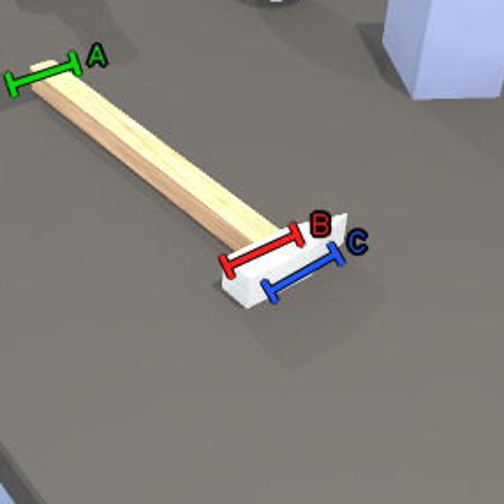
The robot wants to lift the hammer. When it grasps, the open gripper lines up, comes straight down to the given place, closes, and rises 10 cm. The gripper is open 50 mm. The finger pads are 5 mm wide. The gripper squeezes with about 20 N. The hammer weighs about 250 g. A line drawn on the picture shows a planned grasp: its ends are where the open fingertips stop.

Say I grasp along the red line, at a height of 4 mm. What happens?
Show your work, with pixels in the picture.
Open fingertips: (227, 266) and (296, 234)
Way in: clear.
The fingers overlap it by 12 mm from their tips.
Width at the pads: 18 mm
Once gripped, the pads press on it head-on.
Weight: about 250 g
Center of mass: (257, 241), 3 mm horizontally from the middle of where it's gripped
The pads can hold that.
Answer: It's held firmly, and lifts cleanly.
